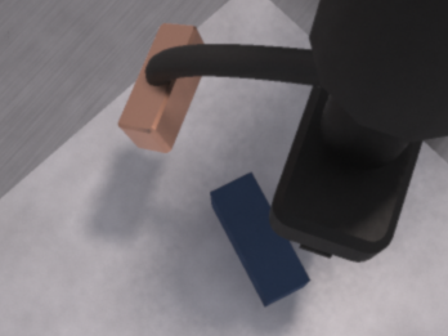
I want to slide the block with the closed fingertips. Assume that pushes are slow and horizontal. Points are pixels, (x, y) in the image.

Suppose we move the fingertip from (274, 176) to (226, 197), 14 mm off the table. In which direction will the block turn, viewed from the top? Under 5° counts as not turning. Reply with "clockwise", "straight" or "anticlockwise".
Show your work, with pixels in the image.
In the image, it goes mostly left.
The center of mass is at (258, 241).
The push's line passes above the center of mass.
Pushing left, above the center of mass, turns it counterclockwise.
Answer: anticlockwise
